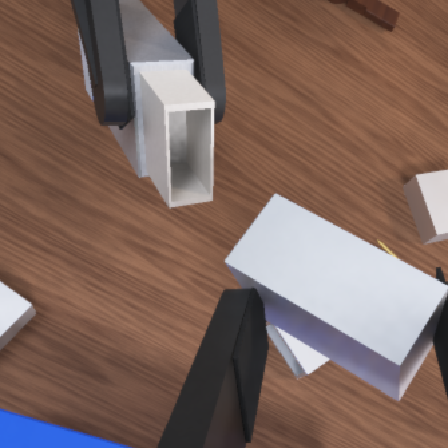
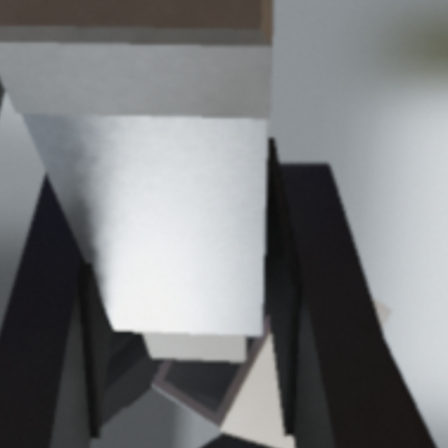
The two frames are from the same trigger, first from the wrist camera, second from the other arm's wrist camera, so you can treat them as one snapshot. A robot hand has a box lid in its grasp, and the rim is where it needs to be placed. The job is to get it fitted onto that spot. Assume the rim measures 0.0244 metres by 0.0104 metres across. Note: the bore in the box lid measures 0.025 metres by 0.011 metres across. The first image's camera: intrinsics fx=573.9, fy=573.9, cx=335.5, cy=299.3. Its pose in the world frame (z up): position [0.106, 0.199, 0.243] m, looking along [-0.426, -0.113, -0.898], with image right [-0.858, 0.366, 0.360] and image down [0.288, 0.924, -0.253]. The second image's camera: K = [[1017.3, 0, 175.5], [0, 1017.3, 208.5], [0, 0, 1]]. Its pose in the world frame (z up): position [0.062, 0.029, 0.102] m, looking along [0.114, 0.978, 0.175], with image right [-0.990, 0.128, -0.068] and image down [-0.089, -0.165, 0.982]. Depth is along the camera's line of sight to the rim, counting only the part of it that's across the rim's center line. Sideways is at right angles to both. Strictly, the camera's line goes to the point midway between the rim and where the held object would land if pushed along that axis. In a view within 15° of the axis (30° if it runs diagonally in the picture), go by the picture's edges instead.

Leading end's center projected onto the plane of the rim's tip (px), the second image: (220, 234)

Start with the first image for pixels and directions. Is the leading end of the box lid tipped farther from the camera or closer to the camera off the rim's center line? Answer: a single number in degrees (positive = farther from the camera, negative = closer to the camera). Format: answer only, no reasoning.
-18
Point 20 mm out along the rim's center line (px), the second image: (210, 309)

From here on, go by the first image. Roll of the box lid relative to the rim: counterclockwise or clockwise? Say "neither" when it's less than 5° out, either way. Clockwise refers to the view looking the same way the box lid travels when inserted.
Counterclockwise

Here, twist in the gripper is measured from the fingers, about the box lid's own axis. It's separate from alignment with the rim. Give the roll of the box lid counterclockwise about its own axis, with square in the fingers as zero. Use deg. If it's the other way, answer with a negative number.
6
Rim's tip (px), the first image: (190, 156)
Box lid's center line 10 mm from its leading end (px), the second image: (259, 336)
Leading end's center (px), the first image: (267, 261)
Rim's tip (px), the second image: (203, 257)
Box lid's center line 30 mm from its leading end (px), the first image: (406, 342)

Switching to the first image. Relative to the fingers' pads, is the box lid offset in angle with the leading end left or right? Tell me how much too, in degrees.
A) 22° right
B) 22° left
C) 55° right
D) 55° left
D
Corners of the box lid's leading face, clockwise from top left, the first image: (274, 192), (300, 262), (261, 317), (222, 260)

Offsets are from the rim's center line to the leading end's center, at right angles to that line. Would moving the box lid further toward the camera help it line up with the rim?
Yes

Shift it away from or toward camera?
Toward
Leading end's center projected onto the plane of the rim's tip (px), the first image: (198, 167)
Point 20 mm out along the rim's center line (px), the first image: (226, 207)
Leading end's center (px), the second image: (227, 321)

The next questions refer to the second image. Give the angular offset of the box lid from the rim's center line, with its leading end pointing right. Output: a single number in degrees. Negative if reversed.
-28

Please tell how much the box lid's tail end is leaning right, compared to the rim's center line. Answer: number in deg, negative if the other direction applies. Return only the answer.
28
